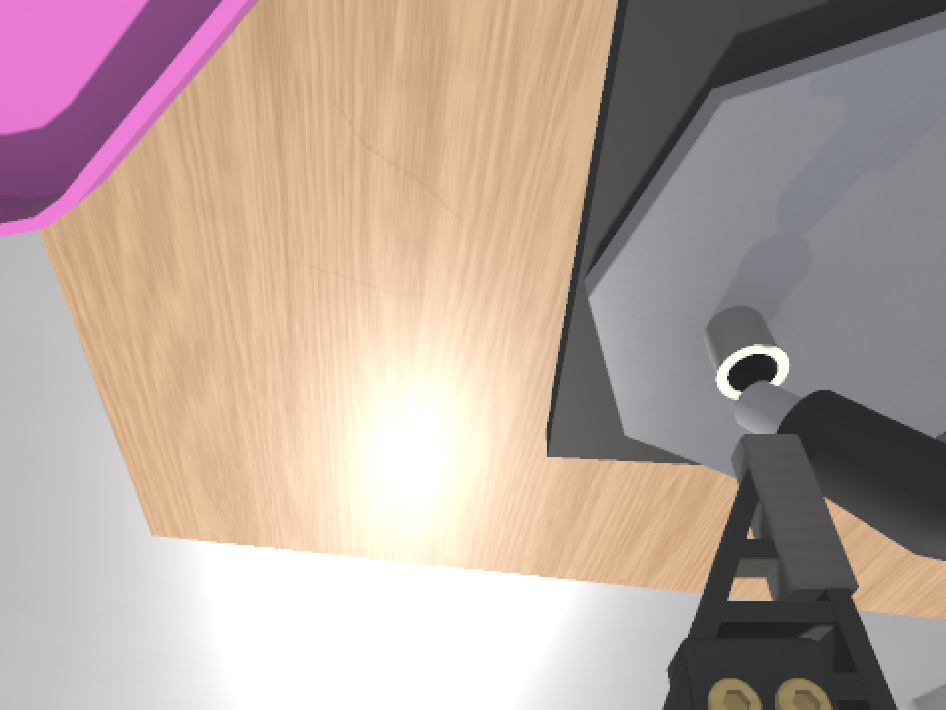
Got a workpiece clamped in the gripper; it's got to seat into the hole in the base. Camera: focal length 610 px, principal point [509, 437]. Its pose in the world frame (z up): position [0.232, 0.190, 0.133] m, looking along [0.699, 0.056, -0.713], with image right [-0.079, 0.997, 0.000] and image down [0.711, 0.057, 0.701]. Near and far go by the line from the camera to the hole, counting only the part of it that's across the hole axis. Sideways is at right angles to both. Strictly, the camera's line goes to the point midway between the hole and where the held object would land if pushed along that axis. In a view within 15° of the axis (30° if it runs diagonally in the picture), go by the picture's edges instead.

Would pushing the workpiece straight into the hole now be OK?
No. Swing the workpiece's rear end 29° to the left, pivoting on its tip. Move the workpiece 2.6 mm to the right and 1.7 mm away from the viewer. Then slide it straight in.

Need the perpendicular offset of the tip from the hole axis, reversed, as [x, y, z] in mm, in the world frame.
[-0.2, 3.1, 0.0]

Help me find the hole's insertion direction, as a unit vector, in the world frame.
[0.00, 0.00, -1.00]

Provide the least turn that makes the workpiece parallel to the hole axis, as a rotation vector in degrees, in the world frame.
[24, 16, 0]

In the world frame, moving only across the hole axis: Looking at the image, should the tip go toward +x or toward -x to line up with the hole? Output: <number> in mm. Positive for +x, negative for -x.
-0.2

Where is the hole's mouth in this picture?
[752, 373]

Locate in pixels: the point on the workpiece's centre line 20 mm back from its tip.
[835, 447]

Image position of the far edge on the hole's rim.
[759, 389]

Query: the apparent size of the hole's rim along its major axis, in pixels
52

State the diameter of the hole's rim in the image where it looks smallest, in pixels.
35

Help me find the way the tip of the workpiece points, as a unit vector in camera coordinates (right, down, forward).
[-0.43, -0.44, 0.79]

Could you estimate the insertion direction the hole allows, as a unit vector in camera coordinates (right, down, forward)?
[0.00, -0.70, 0.71]

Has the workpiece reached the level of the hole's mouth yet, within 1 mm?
no

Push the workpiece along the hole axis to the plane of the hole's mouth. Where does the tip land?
[737, 373]

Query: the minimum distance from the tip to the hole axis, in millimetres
3.1
